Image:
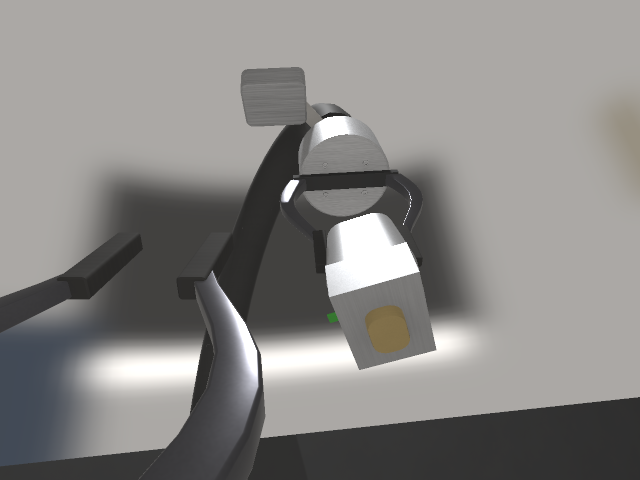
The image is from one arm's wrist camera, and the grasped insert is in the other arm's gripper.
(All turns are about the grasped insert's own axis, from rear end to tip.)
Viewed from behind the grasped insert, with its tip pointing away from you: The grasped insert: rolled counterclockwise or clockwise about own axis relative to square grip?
clockwise

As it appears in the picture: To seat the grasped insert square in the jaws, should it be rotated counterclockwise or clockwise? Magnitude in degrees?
clockwise, 15.9 deg

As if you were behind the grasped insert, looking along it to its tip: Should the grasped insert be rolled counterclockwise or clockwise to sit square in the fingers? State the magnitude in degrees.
counterclockwise, 15.9 deg
